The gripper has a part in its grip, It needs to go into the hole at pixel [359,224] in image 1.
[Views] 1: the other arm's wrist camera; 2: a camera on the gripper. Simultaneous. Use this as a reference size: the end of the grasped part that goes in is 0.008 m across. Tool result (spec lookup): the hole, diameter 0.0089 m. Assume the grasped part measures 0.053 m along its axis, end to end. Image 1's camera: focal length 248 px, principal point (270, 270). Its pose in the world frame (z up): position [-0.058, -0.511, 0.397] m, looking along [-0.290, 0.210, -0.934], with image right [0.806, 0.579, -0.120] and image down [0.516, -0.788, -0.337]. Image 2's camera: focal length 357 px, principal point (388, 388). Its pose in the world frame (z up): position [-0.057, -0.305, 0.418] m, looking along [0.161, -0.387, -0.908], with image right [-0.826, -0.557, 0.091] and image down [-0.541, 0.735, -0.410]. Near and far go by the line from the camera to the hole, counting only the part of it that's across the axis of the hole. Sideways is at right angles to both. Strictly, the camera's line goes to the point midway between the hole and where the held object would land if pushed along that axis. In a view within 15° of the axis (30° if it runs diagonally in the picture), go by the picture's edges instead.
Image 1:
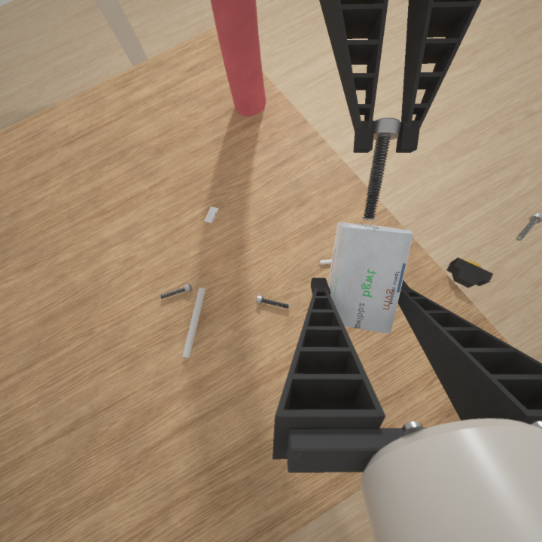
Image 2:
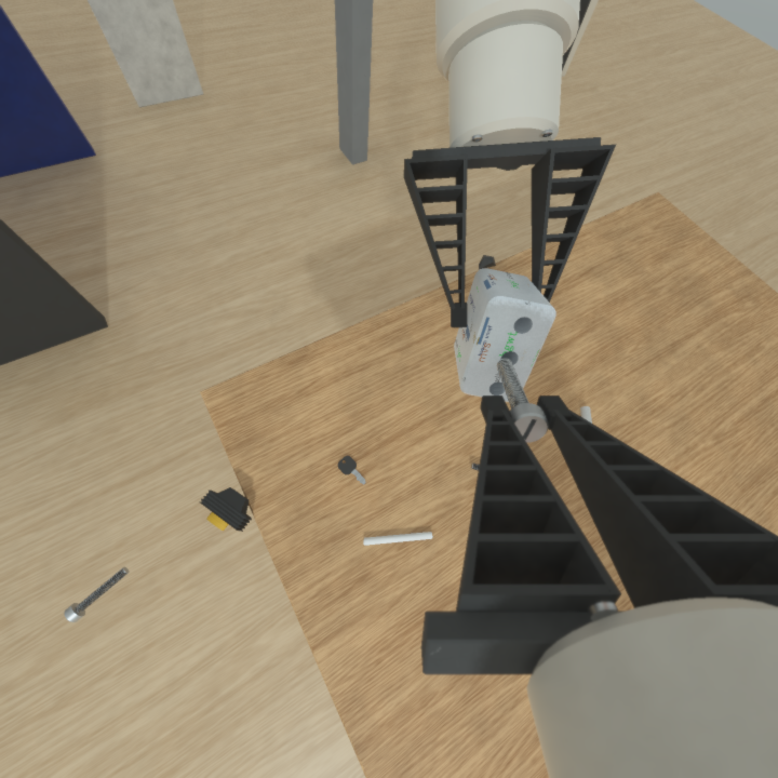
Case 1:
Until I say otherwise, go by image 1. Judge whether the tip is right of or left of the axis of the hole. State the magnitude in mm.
5 mm right
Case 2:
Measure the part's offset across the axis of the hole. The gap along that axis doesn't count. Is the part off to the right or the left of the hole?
It's off to the right.
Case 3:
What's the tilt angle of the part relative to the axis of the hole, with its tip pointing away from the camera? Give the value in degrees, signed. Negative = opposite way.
0.0
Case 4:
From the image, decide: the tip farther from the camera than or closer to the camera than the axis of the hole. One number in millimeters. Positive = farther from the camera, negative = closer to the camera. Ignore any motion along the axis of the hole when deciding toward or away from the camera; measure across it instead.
-16
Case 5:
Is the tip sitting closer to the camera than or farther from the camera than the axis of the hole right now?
closer
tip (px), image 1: (368, 219)
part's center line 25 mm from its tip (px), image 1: (376, 176)
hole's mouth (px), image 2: (497, 388)
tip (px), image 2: (504, 364)
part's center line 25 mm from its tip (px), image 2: (514, 390)
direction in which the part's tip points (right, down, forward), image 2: [0.09, -0.54, 0.84]
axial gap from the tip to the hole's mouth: 3 mm
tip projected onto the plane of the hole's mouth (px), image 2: (502, 361)
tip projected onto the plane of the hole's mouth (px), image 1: (367, 225)
